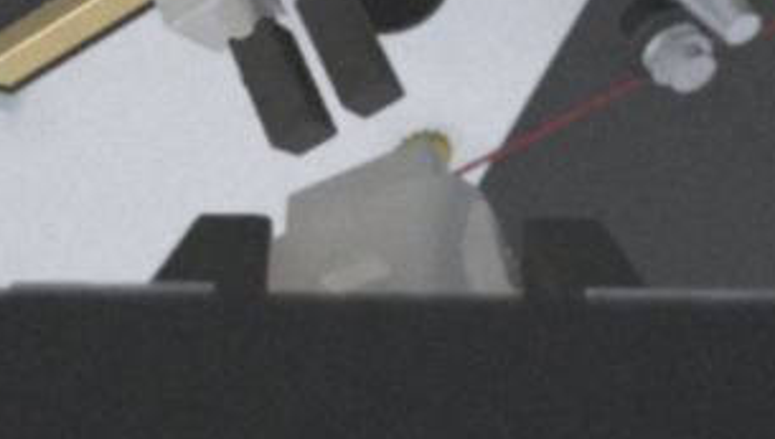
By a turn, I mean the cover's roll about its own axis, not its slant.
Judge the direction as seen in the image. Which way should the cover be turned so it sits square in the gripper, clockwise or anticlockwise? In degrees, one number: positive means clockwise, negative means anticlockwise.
25
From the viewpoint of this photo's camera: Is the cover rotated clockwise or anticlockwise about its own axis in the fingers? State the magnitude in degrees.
25° anticlockwise
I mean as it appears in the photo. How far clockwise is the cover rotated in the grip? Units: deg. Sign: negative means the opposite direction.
-25
